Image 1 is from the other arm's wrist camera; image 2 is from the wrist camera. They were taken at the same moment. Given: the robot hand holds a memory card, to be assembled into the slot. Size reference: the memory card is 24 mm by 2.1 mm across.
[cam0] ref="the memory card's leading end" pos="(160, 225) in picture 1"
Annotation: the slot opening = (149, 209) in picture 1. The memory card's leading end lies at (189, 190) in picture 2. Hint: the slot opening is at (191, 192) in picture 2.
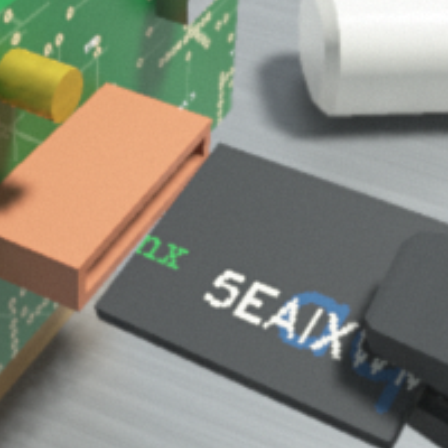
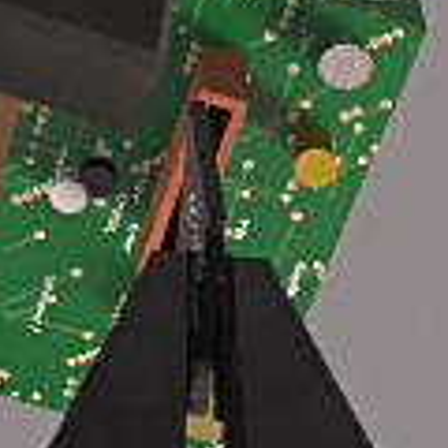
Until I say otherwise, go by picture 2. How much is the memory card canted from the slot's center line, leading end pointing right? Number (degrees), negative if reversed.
-5.4
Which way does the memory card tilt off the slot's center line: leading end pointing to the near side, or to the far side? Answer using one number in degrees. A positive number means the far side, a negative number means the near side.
+4.0
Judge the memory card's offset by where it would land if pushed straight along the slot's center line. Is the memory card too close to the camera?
Yes.
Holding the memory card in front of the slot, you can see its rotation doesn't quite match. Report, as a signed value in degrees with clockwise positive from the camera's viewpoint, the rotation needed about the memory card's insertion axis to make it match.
+13.1 degrees
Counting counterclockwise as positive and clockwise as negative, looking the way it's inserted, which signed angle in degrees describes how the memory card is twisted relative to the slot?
13.1°
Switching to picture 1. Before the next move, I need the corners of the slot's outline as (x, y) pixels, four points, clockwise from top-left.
(204, 136), (203, 157), (86, 292), (86, 270)
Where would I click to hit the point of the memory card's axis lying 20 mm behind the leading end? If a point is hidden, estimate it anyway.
(330, 294)
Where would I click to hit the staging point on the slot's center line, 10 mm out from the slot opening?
(234, 242)
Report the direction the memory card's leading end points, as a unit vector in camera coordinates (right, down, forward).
[-0.83, -0.26, 0.49]
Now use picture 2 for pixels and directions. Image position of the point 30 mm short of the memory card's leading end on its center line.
(206, 312)
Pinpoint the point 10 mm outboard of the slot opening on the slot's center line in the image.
(187, 232)
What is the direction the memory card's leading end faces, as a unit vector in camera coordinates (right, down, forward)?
[-0.02, -0.43, 0.90]
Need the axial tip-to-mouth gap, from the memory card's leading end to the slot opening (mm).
2.0 mm
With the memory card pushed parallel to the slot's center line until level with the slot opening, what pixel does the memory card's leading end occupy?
(190, 183)
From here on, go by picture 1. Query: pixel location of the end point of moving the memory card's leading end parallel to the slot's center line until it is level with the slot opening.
(143, 219)
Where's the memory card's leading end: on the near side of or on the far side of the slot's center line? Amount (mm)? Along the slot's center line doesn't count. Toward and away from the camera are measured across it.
near side, 0.5 mm
